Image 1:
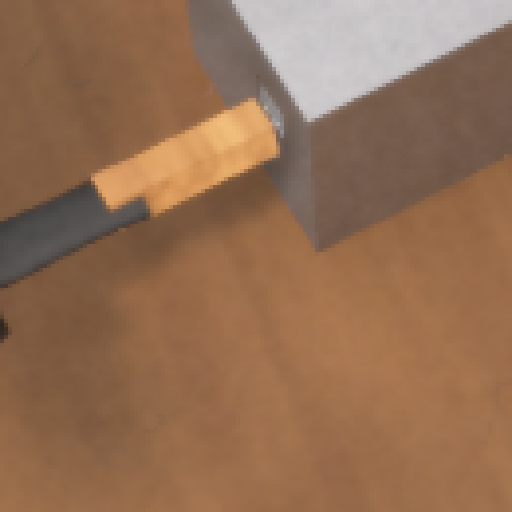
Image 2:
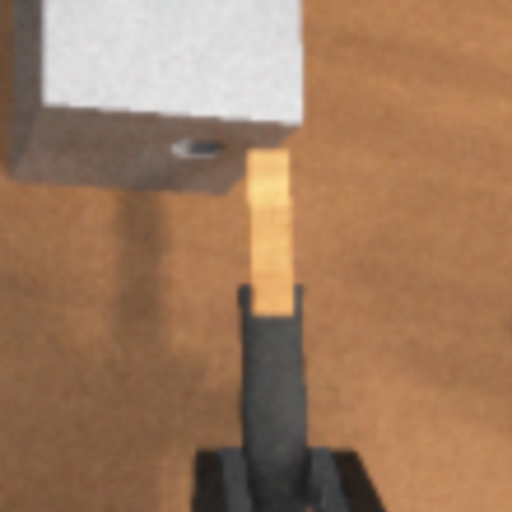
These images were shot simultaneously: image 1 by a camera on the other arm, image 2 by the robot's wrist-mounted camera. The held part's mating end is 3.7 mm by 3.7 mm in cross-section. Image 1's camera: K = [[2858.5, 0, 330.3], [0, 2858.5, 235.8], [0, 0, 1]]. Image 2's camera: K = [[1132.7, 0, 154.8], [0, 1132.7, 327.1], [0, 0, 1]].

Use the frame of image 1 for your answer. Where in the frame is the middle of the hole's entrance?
(270, 107)
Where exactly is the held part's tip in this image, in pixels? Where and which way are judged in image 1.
(266, 126)
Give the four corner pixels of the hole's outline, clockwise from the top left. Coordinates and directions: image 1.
(257, 78), (280, 114), (282, 137), (260, 100)
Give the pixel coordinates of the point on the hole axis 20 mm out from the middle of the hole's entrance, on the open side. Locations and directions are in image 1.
(70, 207)
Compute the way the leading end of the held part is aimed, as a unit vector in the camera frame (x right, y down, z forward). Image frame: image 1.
[0.87, -0.44, 0.22]
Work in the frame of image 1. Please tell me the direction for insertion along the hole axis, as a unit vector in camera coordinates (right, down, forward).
[0.87, -0.45, 0.19]
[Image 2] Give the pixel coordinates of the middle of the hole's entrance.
(198, 148)
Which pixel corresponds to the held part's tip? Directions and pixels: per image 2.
(266, 157)
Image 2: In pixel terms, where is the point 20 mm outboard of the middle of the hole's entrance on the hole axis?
(200, 343)
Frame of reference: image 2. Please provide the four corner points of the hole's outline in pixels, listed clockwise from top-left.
(183, 141), (224, 143), (212, 156), (172, 153)
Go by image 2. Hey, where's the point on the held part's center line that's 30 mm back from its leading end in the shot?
(276, 470)
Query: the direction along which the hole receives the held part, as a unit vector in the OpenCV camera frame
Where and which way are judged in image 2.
[0.00, -0.99, 0.15]
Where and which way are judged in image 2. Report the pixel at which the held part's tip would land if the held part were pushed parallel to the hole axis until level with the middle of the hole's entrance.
(266, 130)
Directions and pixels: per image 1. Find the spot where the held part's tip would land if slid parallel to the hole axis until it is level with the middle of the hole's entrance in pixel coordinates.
(293, 112)
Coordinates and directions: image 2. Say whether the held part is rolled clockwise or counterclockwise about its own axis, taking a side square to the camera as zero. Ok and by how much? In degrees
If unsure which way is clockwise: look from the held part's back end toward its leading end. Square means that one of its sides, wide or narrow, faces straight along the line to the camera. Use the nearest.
Unclear from this view: somewhere between 48° clockwise and 8° counterclockwise. A closer look or another angle would help.
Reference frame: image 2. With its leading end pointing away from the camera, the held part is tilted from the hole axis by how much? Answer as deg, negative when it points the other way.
2
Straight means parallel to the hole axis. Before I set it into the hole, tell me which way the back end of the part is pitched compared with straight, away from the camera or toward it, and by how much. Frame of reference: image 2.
Toward the camera by 2°
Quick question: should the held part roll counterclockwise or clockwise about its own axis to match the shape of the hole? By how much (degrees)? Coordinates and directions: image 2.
Unclear from this view: somewhere between 25° clockwise and 6° counterclockwise. A closer look or another angle would help.
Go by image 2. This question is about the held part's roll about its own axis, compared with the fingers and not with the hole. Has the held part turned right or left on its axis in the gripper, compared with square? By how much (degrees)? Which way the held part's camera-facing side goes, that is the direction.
Hard to tell from this view: somewhere between 6° left and 25° right. A closer look or another angle would help.
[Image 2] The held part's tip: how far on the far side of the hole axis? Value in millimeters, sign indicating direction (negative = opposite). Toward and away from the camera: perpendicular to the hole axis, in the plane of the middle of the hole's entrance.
-5.2
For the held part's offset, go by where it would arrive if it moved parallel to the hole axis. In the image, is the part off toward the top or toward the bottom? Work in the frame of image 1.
Bottom
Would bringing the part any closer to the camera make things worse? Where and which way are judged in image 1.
Yes
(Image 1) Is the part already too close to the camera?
Yes
